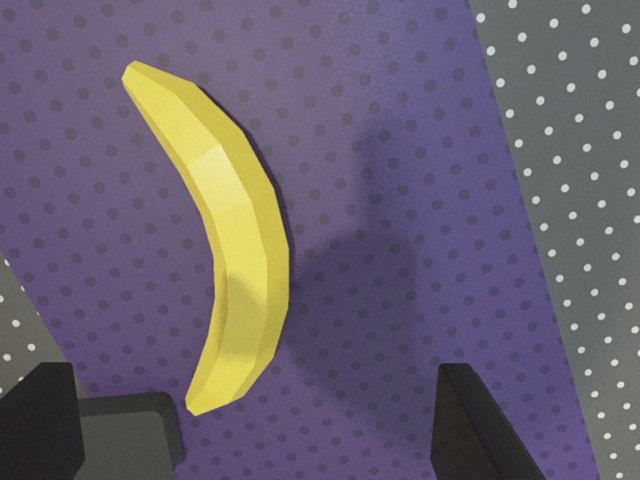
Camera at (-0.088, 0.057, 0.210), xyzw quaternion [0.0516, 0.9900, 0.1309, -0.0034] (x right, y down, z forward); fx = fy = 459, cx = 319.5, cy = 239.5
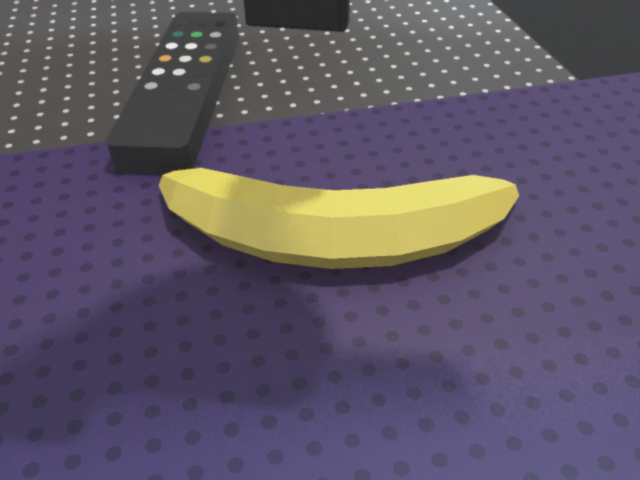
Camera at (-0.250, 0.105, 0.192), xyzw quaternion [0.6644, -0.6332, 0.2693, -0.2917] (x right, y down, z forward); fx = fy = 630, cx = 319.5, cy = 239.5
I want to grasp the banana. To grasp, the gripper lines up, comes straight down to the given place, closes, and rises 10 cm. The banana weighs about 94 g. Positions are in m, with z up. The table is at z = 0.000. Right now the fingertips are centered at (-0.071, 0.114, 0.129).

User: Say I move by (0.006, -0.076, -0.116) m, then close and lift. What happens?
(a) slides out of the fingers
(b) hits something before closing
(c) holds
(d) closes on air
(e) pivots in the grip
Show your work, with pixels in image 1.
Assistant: Open fingertips: (159, 74) and (337, 77)
Their height above the table: 0.012 m
Way in: a finger hits the banana at (153, 101).
Answer: b

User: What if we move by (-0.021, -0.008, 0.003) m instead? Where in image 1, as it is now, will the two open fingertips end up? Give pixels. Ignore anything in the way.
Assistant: (171, 372) and (541, 373)
